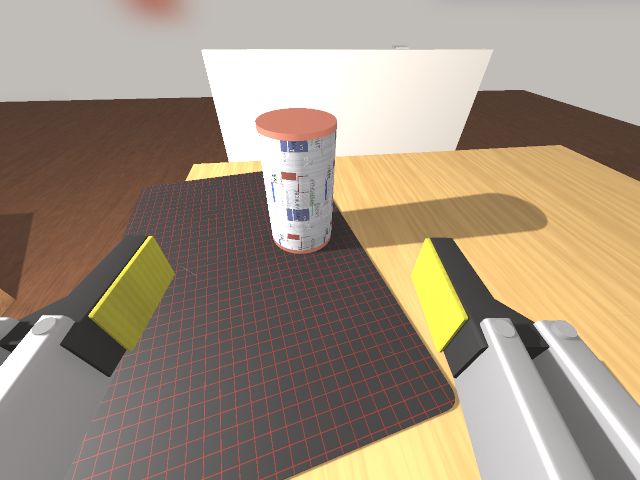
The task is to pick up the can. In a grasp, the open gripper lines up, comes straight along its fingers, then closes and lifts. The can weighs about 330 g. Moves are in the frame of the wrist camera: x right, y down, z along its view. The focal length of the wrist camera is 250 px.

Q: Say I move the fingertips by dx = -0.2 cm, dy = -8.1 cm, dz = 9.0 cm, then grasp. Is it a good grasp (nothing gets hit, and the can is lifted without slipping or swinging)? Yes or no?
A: No

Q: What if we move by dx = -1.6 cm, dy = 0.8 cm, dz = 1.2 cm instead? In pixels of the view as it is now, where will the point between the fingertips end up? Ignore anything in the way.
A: (257, 273)

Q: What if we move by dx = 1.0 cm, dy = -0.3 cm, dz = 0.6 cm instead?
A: (317, 249)

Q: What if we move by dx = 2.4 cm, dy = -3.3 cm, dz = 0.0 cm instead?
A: (354, 172)

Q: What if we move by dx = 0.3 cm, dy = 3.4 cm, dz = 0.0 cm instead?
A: (300, 344)

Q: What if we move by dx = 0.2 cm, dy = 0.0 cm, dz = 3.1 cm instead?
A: (302, 252)

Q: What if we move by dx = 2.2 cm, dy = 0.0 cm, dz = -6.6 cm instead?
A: (414, 292)

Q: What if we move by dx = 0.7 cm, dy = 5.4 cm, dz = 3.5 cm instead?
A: (312, 354)

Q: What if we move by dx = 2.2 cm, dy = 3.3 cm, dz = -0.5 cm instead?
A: (351, 347)
